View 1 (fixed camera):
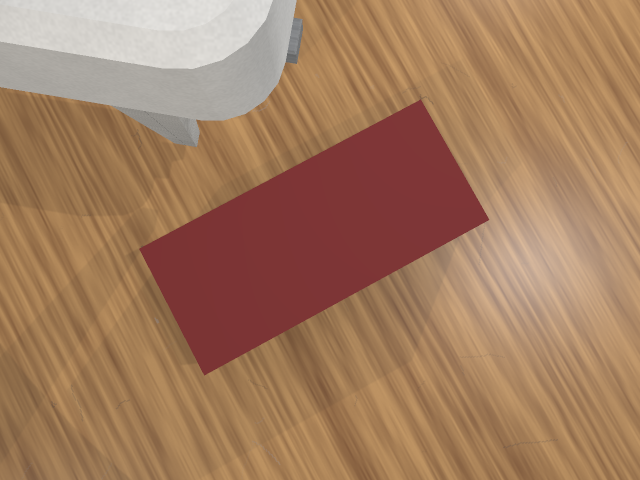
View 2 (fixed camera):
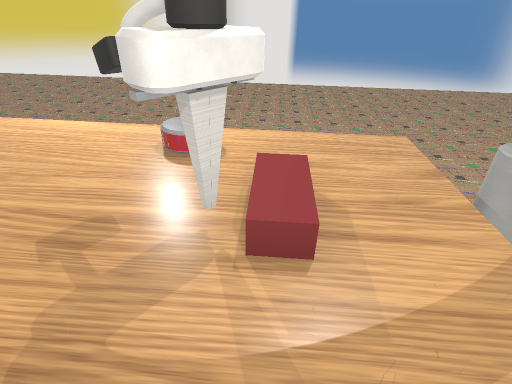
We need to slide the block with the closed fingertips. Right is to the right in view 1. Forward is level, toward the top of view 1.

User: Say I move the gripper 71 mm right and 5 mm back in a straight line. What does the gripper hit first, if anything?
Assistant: The block
